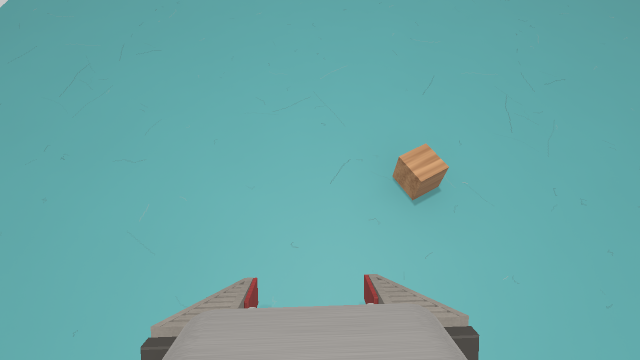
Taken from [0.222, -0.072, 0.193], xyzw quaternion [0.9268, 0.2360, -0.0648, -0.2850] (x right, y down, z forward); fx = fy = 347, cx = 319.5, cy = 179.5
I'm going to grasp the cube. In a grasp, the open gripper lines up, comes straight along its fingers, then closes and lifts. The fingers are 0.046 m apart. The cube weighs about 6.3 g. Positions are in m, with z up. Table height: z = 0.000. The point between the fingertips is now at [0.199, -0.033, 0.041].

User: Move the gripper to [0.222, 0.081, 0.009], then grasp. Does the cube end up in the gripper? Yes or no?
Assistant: Yes

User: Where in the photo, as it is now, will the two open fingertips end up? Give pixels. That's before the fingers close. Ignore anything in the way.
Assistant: [391, 168] and [460, 166]

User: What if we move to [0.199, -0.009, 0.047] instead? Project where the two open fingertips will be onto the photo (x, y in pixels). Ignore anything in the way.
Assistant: [285, 239] and [387, 237]
